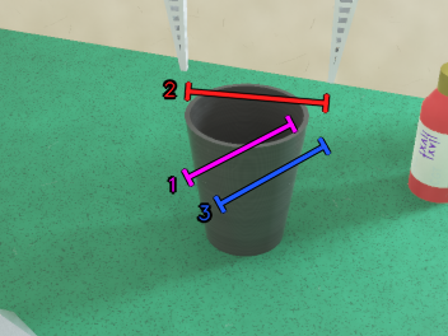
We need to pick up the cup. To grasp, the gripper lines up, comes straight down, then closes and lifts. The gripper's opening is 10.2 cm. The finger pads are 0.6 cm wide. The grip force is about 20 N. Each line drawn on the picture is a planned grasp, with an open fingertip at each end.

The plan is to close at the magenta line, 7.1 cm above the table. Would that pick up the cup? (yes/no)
yes
